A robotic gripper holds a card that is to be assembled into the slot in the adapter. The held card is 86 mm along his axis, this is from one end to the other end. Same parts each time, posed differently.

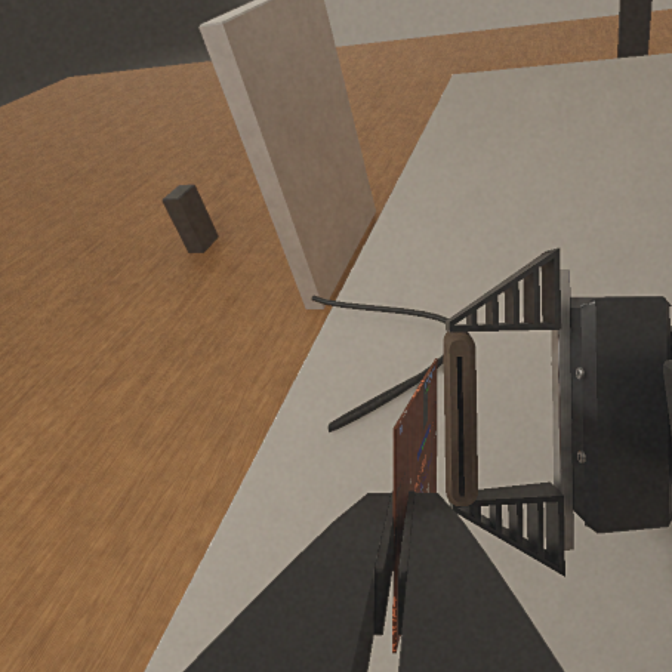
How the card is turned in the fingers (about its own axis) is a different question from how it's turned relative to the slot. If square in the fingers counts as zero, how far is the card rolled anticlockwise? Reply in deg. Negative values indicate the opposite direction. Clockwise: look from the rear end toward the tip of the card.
0
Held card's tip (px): (436, 426)

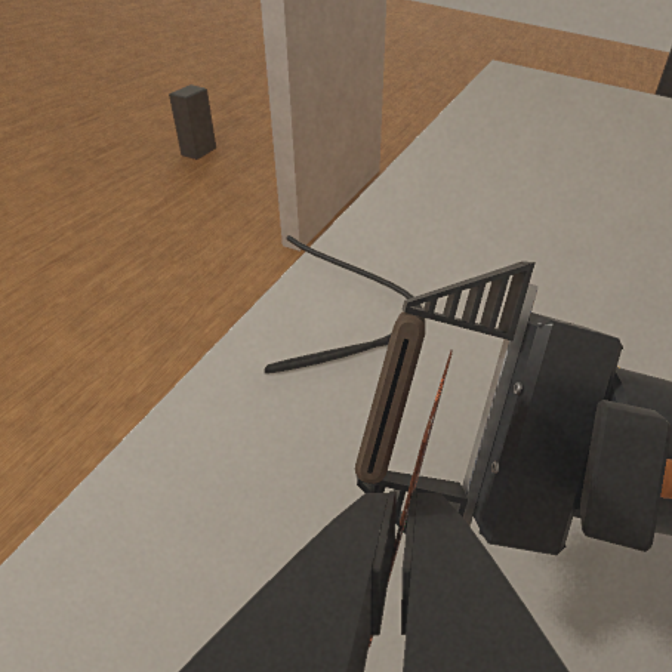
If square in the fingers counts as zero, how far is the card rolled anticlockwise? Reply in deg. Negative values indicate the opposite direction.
-14
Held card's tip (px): (434, 415)

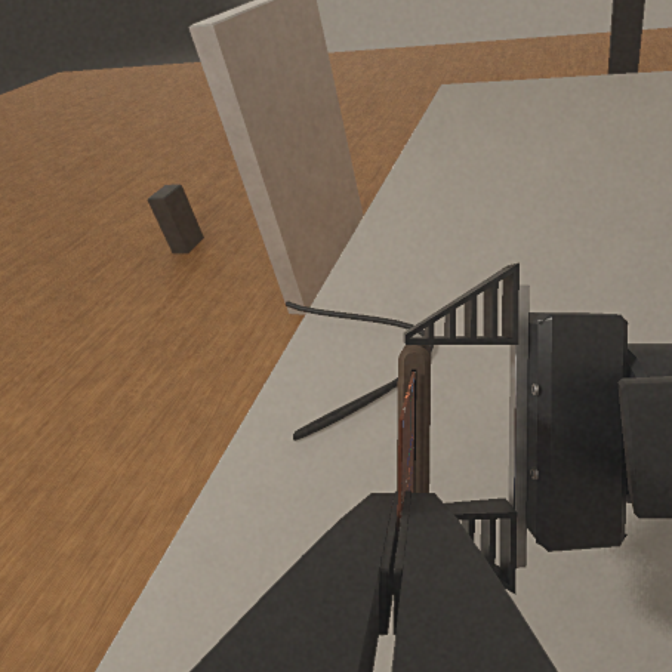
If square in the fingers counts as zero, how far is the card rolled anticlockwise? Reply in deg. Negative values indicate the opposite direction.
0
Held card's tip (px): (412, 441)

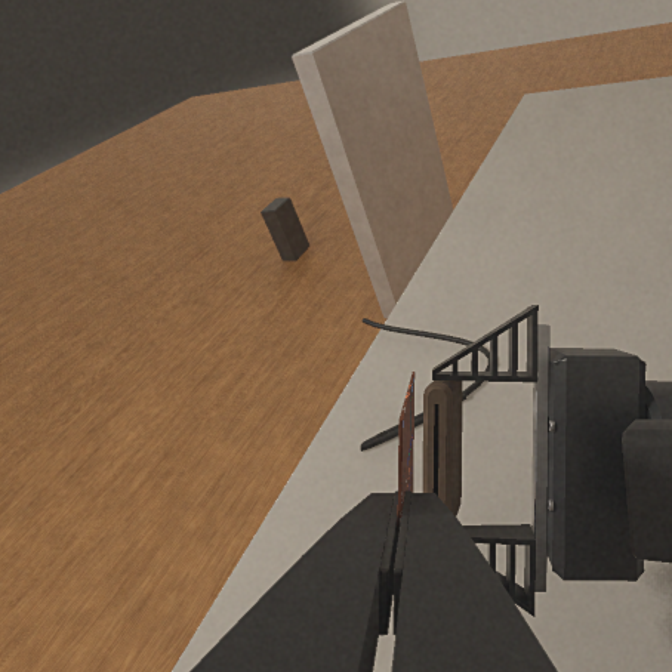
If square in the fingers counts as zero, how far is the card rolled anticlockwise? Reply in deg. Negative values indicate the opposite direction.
0
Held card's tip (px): (412, 441)

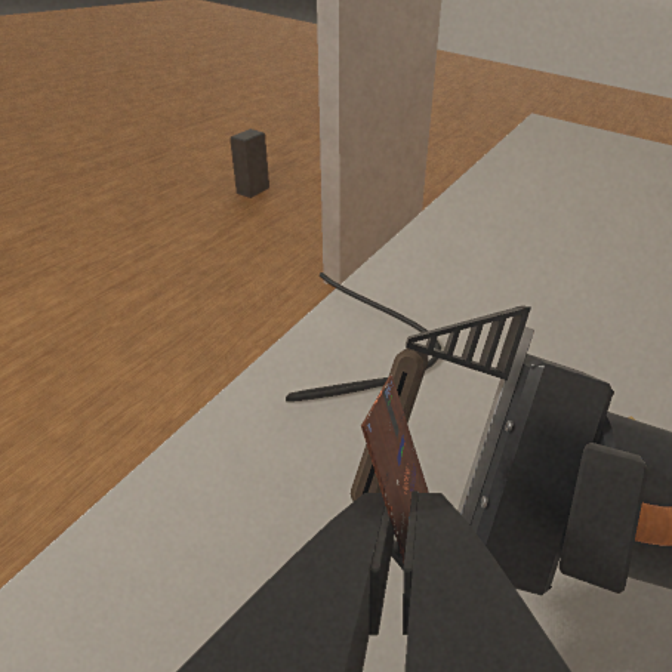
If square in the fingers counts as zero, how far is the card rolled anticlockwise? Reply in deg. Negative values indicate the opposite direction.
18
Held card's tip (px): (411, 441)
